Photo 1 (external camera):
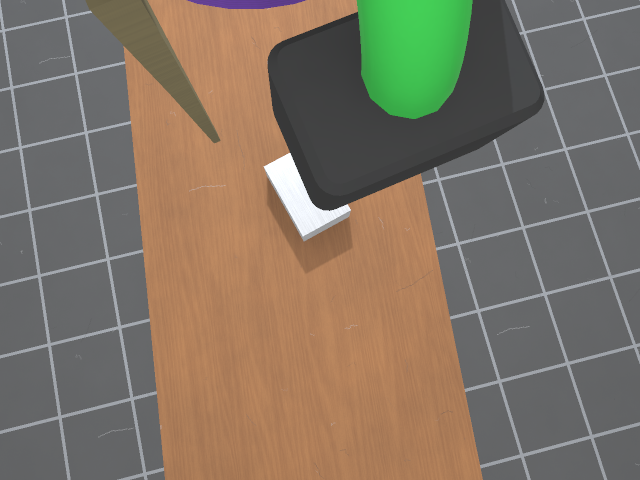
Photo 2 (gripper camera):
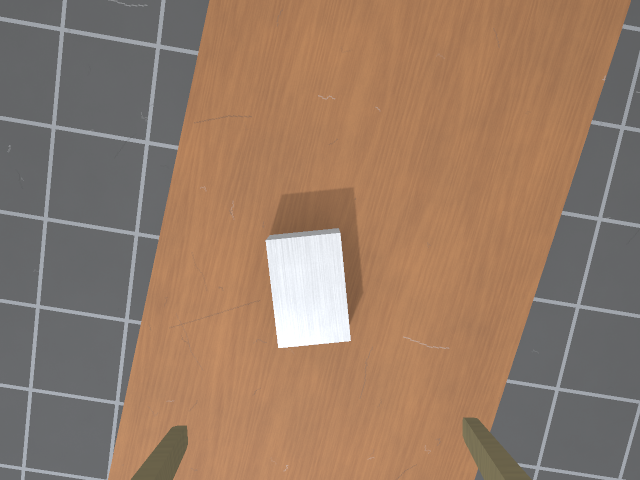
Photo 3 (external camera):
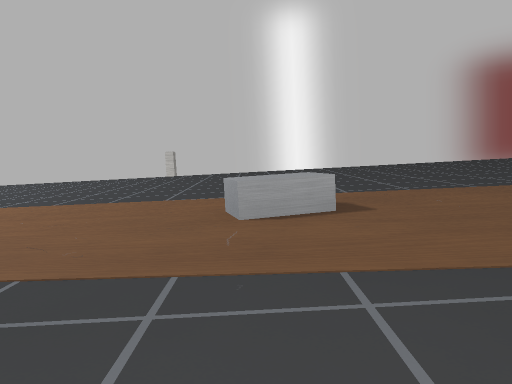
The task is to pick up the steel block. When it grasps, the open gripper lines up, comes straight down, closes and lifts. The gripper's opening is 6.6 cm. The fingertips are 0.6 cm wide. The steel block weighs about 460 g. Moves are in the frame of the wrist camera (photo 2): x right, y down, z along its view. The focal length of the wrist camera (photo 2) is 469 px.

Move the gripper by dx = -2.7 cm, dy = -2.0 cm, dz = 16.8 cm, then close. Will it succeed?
No

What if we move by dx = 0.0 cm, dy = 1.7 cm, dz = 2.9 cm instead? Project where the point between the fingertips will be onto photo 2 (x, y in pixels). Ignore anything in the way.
[324, 446]

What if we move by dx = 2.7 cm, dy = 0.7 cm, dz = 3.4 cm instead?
[411, 408]

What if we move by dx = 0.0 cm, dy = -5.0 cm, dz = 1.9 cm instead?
[324, 224]

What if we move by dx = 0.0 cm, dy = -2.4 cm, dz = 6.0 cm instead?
[323, 299]

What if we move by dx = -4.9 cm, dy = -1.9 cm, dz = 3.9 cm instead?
[171, 322]

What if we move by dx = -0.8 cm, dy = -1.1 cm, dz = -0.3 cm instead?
[290, 389]

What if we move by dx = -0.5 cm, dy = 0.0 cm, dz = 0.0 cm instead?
[305, 430]

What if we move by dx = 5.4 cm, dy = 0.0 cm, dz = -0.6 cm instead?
[562, 441]
